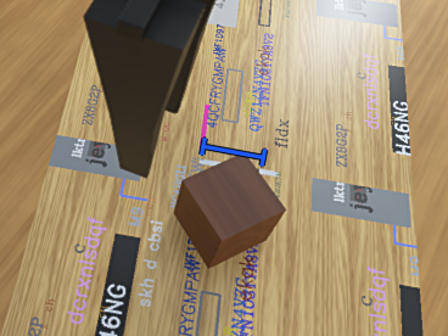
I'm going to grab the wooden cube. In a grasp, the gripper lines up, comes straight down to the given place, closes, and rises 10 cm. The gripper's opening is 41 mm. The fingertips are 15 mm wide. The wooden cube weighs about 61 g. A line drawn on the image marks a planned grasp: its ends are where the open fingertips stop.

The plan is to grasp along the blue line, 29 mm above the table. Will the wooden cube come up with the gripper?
No.
